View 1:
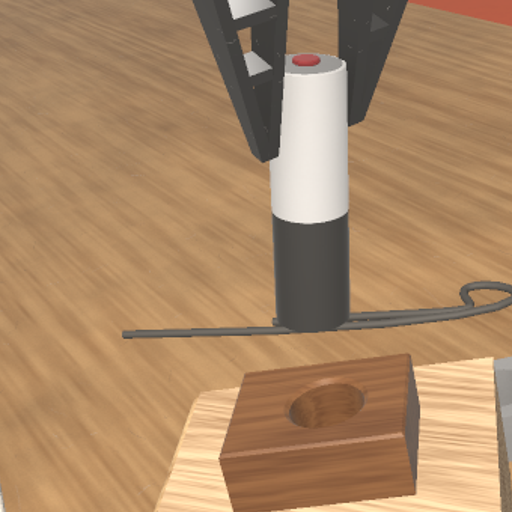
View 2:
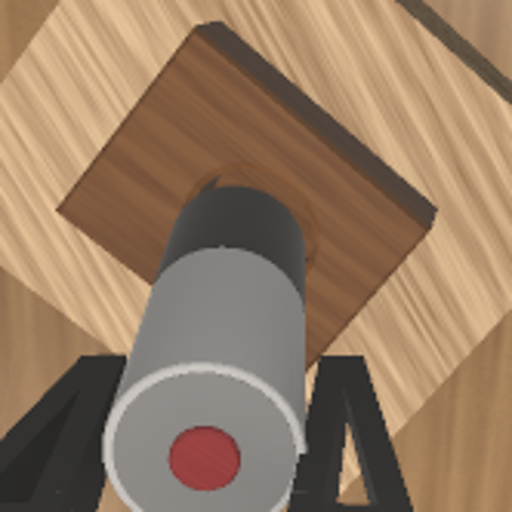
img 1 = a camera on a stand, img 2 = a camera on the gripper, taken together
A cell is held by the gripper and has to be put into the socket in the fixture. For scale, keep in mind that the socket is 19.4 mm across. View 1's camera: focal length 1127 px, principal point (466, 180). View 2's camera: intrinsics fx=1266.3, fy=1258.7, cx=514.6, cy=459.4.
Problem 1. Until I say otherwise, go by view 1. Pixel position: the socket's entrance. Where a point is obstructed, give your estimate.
(326, 401)

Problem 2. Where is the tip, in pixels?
(313, 315)

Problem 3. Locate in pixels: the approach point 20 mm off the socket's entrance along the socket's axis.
(311, 335)

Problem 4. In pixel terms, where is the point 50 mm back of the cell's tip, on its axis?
(308, 125)

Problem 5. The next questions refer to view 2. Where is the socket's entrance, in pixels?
(249, 232)

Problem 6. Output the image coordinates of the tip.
(238, 250)

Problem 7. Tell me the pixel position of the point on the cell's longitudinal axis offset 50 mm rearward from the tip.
(215, 392)

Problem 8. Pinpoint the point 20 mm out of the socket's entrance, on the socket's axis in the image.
(222, 261)

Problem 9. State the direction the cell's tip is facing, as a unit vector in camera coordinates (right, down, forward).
[-0.15, -0.44, 0.89]

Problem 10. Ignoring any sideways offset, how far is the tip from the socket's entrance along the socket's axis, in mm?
23.2 mm

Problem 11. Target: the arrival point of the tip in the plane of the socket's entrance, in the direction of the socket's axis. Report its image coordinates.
(268, 217)

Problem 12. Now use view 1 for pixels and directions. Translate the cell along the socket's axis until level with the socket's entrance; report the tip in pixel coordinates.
(330, 393)

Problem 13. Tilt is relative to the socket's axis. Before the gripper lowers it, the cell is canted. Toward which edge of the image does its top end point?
Right

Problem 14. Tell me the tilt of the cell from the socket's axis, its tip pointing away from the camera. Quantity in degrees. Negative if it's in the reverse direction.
0

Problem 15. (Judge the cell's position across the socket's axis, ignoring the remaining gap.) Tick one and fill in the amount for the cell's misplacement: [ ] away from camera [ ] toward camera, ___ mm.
Away from camera, 3.5 mm

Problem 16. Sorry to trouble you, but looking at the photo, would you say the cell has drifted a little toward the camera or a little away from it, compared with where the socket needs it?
away

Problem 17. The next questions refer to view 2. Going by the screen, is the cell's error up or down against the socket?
The error is up on the screen.
